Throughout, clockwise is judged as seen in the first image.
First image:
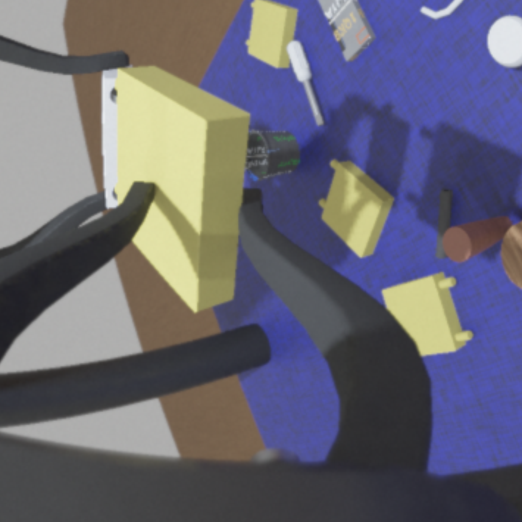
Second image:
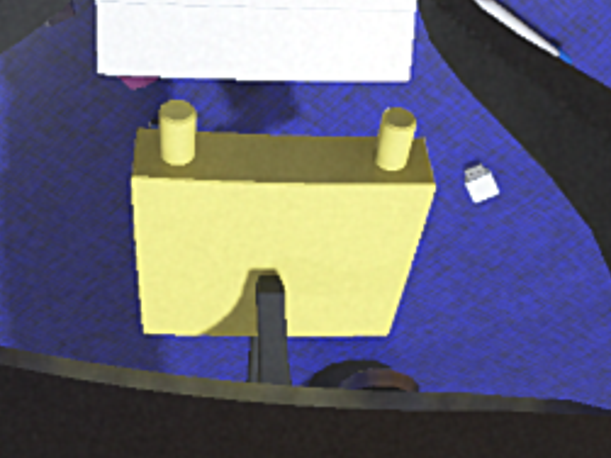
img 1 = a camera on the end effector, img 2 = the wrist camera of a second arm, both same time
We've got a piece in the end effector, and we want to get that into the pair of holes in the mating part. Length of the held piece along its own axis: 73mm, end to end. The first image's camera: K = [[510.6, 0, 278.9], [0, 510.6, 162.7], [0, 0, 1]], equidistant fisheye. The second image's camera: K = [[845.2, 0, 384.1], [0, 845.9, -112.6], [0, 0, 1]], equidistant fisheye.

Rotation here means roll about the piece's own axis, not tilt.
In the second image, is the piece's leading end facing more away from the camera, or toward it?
toward
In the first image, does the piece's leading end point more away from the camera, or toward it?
away
